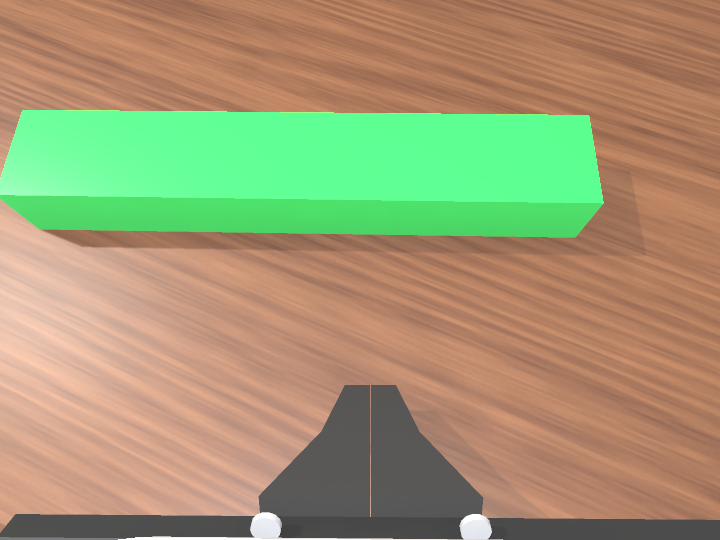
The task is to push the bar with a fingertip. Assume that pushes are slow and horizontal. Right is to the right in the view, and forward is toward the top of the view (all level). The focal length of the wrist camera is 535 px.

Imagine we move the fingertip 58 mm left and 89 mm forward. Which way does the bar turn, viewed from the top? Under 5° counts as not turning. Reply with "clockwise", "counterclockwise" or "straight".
clockwise

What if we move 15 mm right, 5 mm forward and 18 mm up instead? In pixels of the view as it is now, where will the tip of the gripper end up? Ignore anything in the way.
[436, 369]

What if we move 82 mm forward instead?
[368, 137]

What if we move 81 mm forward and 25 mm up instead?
[368, 82]
